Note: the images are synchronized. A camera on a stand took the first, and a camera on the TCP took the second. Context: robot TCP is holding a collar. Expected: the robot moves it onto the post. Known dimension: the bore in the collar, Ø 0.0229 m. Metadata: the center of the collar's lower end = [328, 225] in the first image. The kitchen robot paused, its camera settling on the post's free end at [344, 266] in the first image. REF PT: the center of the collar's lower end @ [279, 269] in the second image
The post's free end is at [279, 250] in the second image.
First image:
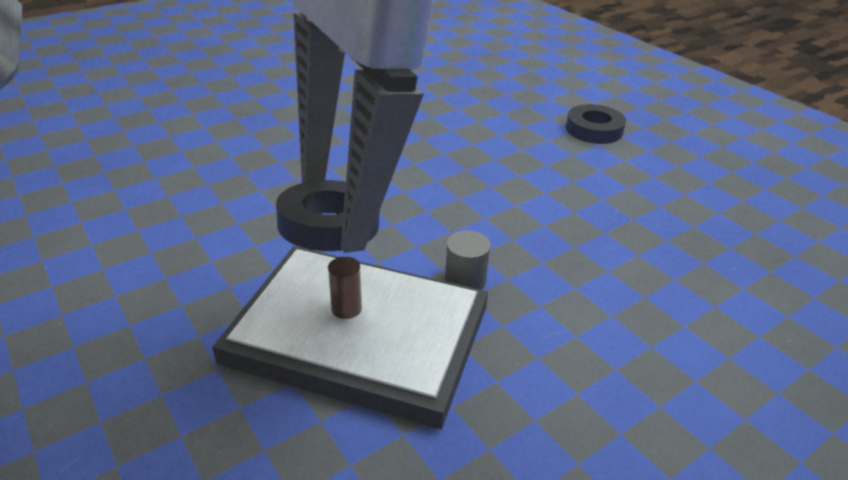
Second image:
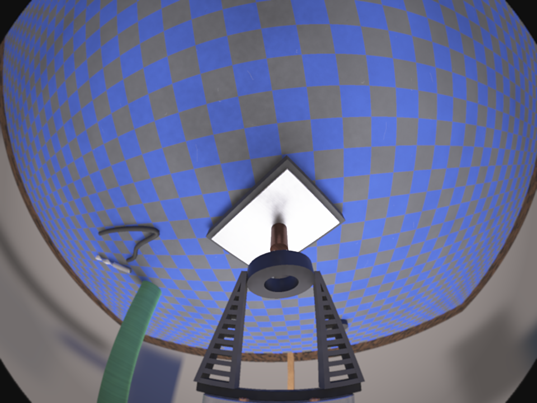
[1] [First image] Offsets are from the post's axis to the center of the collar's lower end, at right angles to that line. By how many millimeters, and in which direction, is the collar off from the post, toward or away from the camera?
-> 1.5 mm toward the camera
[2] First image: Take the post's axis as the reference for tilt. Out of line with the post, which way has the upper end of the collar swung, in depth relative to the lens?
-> Away from the lens
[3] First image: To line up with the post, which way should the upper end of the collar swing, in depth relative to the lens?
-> Toward the lens
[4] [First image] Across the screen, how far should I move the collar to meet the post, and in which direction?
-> 5.5 mm to the right
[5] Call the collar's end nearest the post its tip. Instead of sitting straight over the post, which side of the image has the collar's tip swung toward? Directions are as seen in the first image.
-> Left
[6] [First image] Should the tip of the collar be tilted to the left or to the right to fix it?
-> The tip should be tilted to the right.
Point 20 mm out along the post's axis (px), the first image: [341, 232]
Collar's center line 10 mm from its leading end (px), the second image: [281, 282]
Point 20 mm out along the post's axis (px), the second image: [279, 268]
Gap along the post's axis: 25.7 mm
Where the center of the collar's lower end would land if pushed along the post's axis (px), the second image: [279, 244]
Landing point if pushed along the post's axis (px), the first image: [332, 269]
